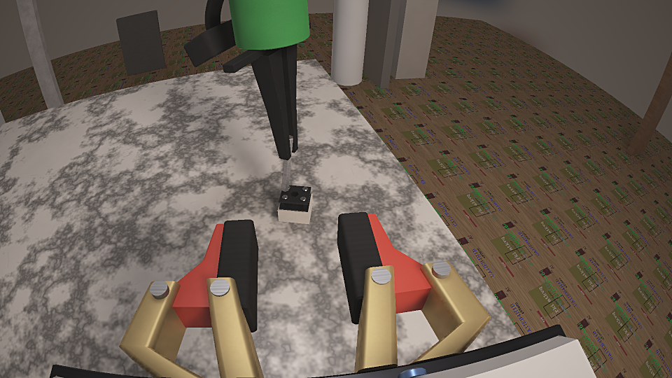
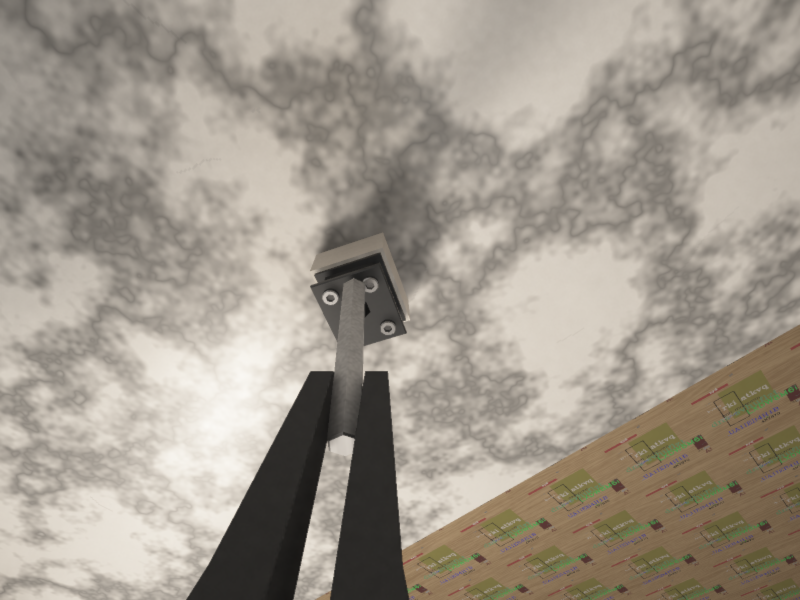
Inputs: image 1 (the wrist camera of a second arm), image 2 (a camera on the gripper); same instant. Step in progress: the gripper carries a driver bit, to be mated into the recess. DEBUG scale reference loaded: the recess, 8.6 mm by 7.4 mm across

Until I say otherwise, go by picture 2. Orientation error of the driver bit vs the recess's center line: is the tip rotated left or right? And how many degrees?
left, 2 degrees
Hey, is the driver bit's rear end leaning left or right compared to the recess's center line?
right
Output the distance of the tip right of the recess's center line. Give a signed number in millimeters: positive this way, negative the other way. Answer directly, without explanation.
-2
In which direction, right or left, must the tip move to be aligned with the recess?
right
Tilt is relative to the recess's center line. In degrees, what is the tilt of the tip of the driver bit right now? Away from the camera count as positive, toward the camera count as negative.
-5°
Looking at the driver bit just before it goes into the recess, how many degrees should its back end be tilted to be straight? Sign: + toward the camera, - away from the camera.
+5°
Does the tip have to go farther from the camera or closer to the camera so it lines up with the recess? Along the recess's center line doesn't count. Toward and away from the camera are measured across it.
farther
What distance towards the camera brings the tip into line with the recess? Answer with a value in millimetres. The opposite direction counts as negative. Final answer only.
-10
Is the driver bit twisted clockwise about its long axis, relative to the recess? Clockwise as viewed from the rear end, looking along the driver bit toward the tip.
yes
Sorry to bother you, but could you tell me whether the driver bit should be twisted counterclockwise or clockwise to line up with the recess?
Counterclockwise
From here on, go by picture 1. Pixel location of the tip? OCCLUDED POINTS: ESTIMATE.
(285, 189)
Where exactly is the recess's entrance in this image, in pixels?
(294, 193)
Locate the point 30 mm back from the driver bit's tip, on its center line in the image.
(286, 166)
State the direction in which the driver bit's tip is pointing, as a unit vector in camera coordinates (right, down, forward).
[-0.15, 0.73, 0.67]
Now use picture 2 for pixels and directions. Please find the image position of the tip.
(354, 287)
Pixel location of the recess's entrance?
(358, 309)
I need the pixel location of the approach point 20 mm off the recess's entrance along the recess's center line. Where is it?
(354, 341)
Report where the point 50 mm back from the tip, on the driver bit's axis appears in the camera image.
(347, 398)
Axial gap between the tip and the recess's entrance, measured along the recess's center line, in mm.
3 mm
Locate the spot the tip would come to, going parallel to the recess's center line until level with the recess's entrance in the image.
(354, 284)
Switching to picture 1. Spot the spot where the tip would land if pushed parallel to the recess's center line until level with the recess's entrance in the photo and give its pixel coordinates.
(285, 191)
